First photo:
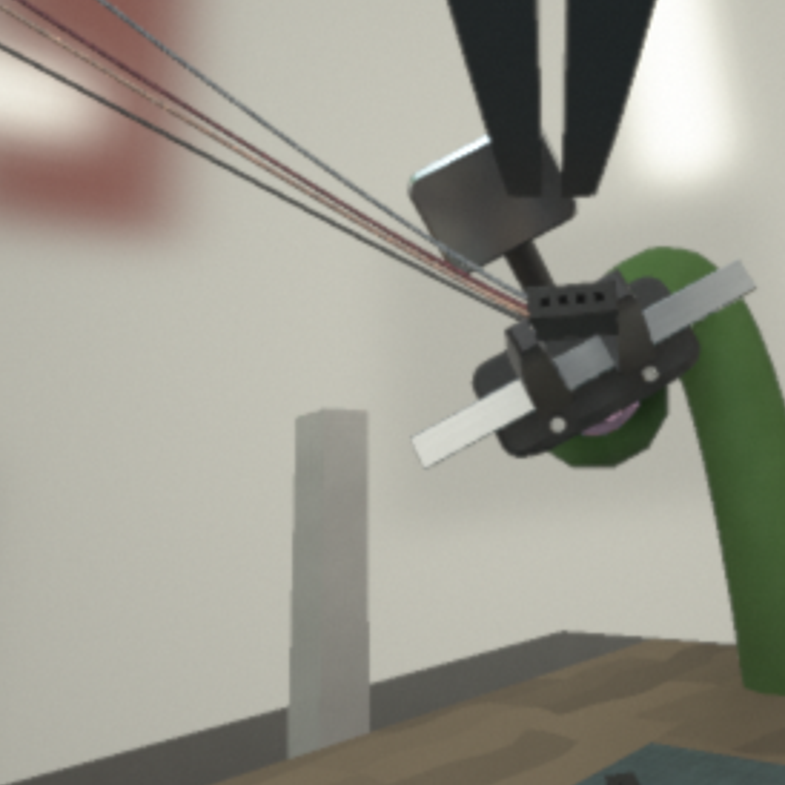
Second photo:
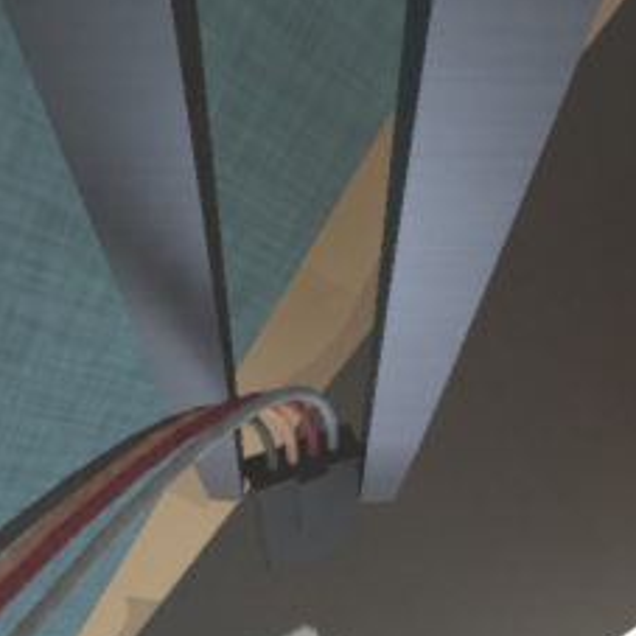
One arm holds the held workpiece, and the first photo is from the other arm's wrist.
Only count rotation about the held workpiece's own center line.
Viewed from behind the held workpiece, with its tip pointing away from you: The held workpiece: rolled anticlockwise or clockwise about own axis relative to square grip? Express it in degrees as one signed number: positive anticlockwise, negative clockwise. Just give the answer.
22.9
